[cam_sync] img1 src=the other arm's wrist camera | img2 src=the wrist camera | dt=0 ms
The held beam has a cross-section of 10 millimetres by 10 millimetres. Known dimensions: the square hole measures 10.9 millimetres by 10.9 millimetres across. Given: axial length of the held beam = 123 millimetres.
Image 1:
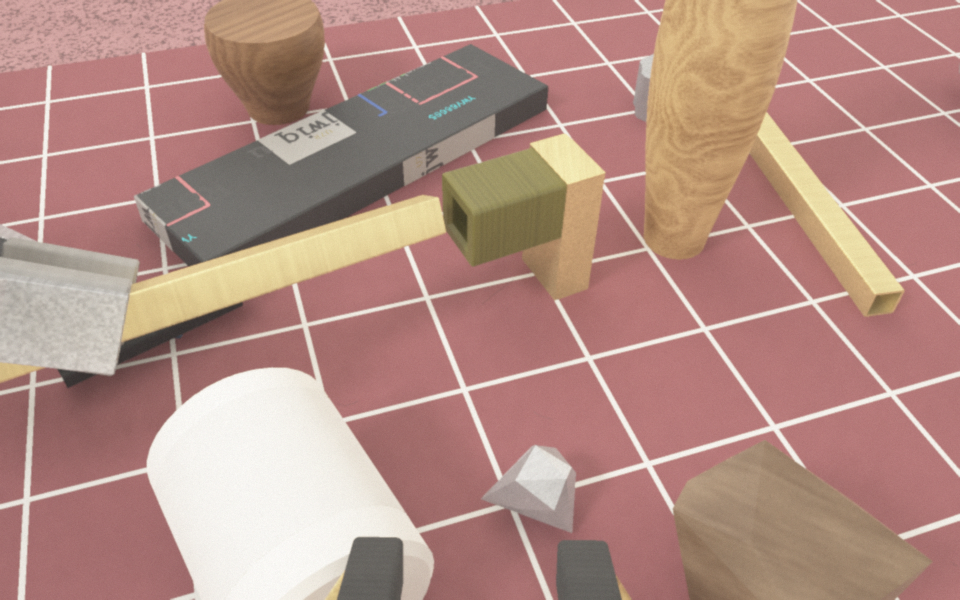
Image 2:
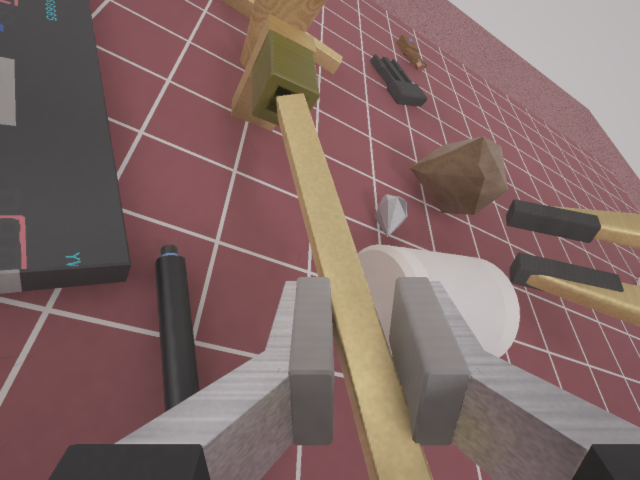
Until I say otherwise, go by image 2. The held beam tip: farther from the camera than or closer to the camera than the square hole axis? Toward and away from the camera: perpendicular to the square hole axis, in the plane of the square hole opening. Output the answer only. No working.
Closer
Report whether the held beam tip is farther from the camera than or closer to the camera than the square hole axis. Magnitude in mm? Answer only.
Closer, 4 mm
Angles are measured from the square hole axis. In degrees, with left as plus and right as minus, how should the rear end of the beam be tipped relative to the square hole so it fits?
+7.3°
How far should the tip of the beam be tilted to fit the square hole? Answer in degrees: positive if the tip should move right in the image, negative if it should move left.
+7.3°
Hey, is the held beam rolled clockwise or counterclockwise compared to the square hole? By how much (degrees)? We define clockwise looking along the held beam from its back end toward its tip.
Counterclockwise, 29.1°
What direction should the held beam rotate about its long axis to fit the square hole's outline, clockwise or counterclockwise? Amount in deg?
Clockwise, 29.1°
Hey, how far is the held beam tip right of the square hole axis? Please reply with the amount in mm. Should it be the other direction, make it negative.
+2
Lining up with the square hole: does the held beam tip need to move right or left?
Left
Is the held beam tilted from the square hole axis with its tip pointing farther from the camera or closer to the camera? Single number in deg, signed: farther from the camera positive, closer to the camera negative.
+0.6
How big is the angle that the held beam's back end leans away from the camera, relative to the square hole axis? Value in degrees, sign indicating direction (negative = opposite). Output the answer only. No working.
-0.6
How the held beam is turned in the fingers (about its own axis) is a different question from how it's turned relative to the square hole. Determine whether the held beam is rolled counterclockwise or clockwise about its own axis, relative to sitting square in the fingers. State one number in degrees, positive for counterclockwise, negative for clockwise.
-0.9
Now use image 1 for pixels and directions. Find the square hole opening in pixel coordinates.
(457, 220)
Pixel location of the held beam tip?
(433, 214)
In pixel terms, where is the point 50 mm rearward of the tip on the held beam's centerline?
(257, 270)
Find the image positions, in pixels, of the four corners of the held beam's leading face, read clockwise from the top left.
(421, 194), (438, 197), (446, 233), (429, 229)
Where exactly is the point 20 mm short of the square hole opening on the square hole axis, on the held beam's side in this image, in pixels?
(389, 241)
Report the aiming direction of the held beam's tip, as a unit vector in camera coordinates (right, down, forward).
[0.84, -0.32, 0.44]
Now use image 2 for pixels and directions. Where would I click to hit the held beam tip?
(290, 107)
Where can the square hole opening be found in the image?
(285, 105)
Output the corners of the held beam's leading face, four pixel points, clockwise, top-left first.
(275, 96), (304, 93), (304, 117), (278, 120)
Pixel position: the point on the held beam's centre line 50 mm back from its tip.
(321, 213)
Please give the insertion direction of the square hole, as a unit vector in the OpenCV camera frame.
[-0.10, -0.83, 0.55]
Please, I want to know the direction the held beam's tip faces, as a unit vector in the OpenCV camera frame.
[-0.22, -0.80, 0.55]
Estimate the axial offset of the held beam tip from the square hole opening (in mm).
7 mm
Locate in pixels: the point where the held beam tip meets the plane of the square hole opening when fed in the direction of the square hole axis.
(289, 95)
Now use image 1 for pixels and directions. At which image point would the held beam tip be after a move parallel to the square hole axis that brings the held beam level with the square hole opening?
(456, 207)
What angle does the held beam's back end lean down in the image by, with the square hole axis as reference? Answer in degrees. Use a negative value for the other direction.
+1.0
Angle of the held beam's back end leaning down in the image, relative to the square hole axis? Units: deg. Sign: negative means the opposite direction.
+1.0
